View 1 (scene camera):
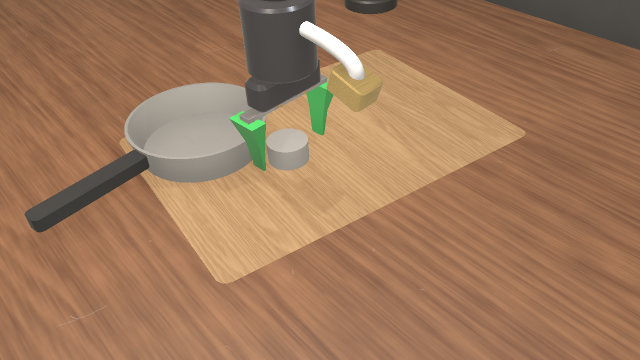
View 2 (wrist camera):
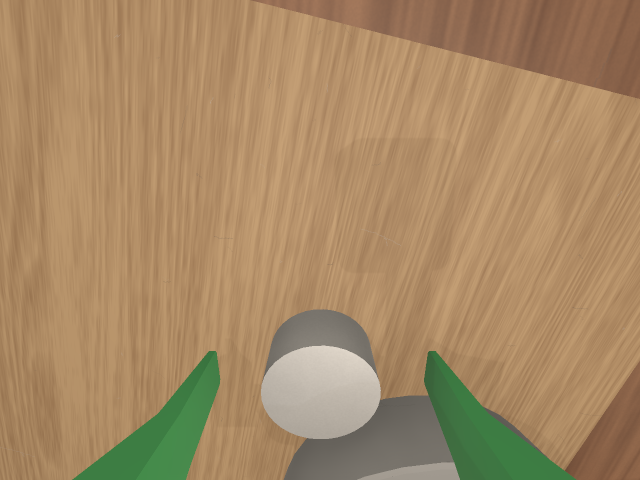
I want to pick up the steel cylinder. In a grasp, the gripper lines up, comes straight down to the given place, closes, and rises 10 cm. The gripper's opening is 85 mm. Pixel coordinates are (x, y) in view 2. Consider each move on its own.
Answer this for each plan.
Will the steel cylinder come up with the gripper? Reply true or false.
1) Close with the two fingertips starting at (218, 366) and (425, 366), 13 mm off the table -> true
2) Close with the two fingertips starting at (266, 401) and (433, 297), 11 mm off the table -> true
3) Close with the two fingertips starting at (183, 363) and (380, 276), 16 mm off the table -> false
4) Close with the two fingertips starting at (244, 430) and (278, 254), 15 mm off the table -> false
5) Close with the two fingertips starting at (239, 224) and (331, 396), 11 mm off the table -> false
